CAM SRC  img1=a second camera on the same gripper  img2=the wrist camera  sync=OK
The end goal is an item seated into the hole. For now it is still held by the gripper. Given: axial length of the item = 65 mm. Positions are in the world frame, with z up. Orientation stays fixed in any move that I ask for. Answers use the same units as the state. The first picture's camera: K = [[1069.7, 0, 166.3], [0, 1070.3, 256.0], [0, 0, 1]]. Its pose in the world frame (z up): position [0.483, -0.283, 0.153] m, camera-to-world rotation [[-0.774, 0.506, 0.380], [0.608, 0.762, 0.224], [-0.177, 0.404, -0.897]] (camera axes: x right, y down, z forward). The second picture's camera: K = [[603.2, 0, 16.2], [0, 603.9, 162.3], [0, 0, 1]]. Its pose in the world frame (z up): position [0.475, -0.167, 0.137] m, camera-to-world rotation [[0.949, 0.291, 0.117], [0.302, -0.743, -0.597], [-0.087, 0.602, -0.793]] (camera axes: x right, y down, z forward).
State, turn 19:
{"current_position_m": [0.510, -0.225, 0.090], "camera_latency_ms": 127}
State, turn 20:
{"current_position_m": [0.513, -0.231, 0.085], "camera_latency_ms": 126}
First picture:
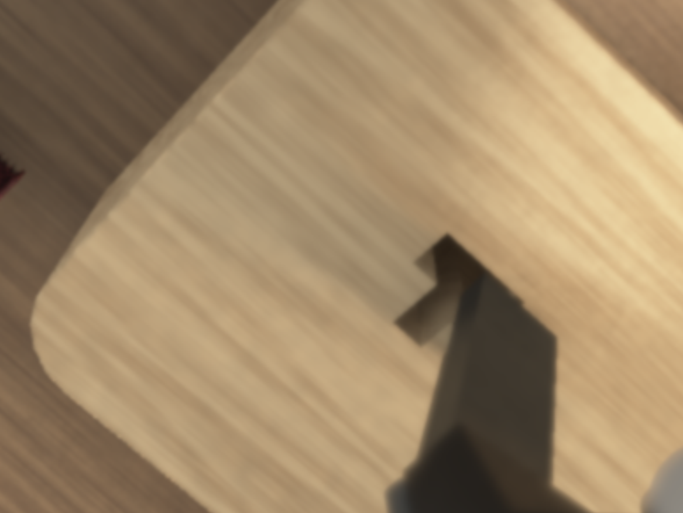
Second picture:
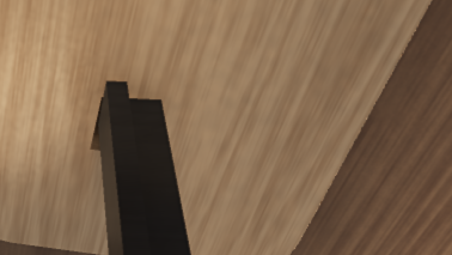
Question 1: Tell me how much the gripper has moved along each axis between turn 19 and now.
[0.003, -0.006, -0.005]
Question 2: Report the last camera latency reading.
126 ms
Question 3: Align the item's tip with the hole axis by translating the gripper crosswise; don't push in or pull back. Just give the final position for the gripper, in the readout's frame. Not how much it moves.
[0.515, -0.237, 0.085]
